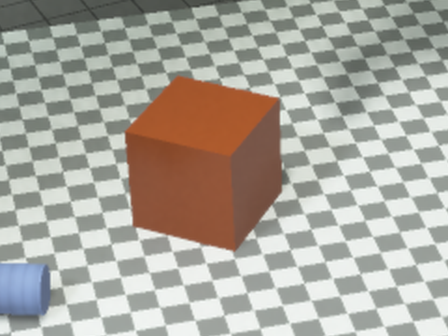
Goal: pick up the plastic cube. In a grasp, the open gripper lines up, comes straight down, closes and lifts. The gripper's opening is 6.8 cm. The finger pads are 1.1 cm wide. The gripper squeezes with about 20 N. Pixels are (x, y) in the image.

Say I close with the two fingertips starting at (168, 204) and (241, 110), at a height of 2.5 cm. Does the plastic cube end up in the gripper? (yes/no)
yes
